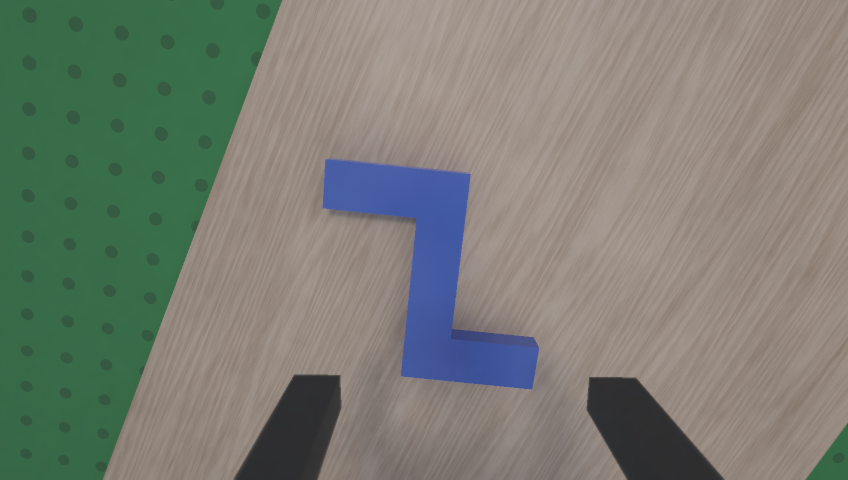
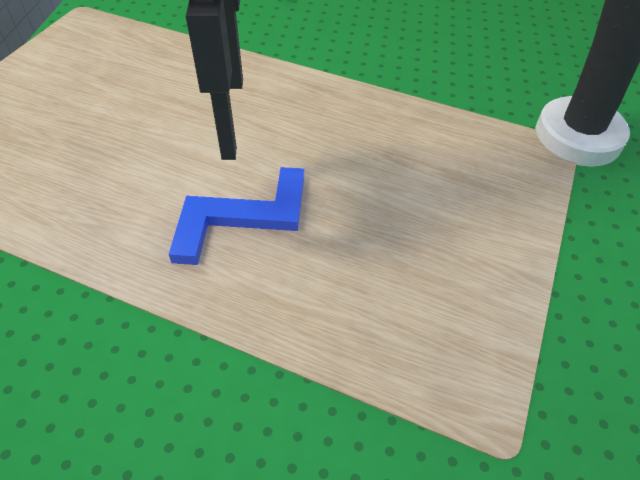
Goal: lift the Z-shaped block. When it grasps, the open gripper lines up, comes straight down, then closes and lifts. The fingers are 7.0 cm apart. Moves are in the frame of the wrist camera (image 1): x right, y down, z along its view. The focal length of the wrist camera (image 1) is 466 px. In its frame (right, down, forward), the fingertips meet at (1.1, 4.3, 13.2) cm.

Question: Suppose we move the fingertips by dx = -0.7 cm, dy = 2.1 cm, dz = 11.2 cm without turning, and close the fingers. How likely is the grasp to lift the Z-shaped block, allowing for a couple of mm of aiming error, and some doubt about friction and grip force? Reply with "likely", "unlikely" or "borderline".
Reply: unlikely

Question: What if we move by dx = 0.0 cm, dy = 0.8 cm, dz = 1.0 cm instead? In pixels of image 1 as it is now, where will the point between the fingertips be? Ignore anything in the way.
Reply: (461, 408)
